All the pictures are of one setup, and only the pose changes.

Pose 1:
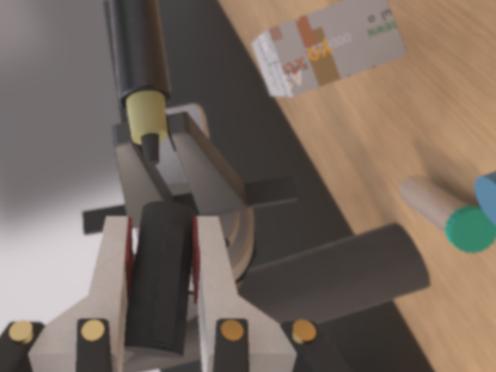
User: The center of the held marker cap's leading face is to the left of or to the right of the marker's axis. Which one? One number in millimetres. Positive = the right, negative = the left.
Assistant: +3.0
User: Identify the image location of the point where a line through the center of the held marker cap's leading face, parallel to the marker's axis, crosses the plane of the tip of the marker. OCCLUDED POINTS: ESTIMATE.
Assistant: (161, 154)
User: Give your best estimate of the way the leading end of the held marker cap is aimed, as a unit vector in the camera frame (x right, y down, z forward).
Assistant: [0.12, -0.83, 0.55]

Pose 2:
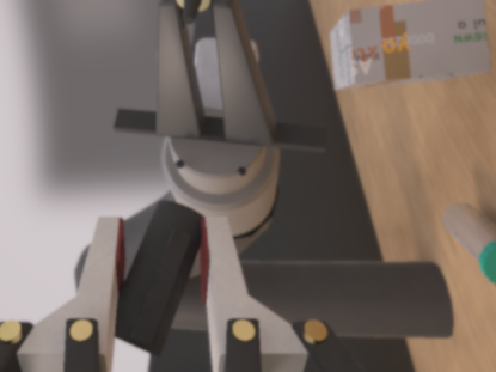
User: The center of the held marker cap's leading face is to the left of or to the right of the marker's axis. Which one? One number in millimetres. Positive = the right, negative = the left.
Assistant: +9.5
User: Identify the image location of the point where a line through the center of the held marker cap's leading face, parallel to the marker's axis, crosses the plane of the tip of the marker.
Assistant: (212, 38)
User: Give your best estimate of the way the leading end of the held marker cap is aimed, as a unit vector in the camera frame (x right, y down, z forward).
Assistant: [0.38, -0.81, 0.45]

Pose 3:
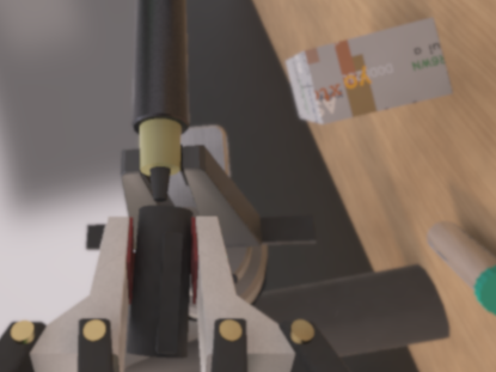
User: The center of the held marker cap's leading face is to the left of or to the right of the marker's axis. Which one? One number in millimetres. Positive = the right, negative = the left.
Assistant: +1.7
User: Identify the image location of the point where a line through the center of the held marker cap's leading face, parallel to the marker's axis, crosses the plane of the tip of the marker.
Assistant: (166, 199)
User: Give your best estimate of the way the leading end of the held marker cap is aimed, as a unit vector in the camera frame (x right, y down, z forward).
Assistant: [0.07, -0.92, 0.40]

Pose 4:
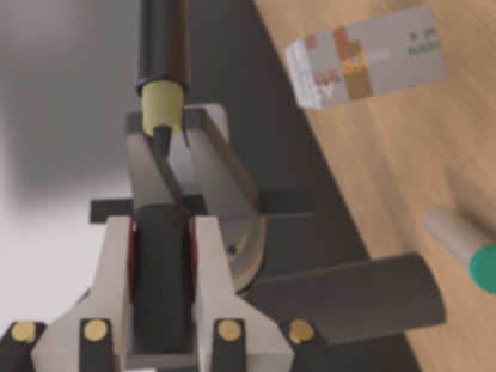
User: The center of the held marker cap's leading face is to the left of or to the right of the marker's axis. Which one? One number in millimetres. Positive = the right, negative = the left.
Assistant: 0.0
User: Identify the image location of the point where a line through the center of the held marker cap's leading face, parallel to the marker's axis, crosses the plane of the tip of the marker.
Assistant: (162, 156)
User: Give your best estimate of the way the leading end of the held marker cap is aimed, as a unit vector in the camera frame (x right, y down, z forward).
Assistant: [0.00, -0.88, 0.47]

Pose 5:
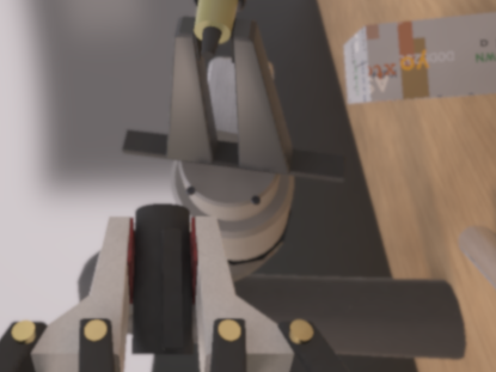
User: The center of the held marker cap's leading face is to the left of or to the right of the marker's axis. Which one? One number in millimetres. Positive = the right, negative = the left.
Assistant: -4.0
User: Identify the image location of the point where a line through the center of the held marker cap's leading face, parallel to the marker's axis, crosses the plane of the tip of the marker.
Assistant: (192, 71)
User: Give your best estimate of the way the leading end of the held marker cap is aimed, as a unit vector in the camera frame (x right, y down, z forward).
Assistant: [0.00, -0.88, 0.47]

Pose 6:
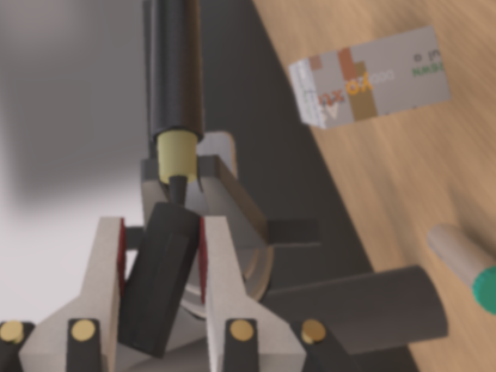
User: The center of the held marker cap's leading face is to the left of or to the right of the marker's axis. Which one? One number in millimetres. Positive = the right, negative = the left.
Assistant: +0.6
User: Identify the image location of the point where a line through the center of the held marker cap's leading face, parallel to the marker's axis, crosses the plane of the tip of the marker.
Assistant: (180, 195)
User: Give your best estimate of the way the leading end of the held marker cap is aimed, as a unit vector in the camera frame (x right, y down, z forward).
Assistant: [0.34, -0.86, 0.38]

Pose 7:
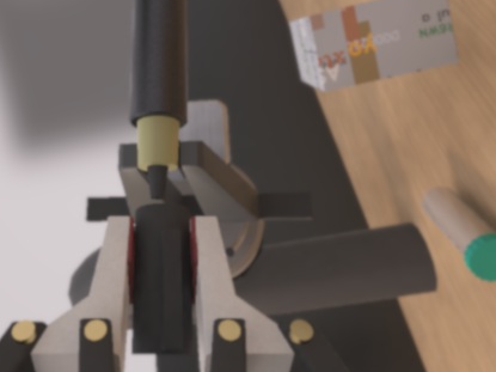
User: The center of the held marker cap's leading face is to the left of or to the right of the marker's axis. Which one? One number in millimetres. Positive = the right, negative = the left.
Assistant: +1.6
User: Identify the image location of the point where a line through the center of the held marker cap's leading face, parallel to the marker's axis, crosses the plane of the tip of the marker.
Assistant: (162, 198)
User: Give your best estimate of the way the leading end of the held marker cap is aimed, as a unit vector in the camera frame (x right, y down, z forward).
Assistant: [0.00, -0.88, 0.47]
